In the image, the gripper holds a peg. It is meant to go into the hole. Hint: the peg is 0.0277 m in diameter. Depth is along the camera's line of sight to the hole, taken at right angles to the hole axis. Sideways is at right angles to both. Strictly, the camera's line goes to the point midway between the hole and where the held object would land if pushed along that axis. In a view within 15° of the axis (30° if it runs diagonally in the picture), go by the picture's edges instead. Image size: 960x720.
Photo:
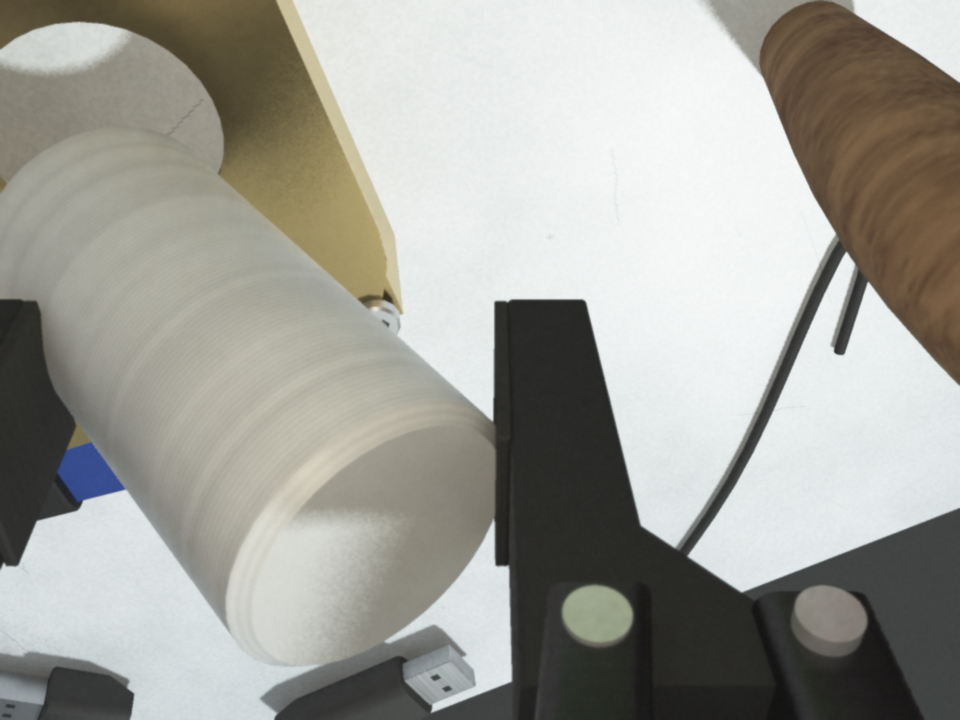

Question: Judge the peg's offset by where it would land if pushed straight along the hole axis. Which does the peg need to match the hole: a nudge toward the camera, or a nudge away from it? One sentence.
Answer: It needs a nudge toward the camera.
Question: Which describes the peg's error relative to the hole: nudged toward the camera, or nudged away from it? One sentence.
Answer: It's nudged away from the camera.
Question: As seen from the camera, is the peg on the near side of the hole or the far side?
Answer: far
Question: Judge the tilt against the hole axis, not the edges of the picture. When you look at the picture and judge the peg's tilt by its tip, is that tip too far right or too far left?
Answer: The tip is too far left.
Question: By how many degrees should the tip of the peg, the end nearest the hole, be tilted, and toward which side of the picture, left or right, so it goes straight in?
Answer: 29° to the right
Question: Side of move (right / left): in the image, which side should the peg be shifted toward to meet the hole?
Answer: Left
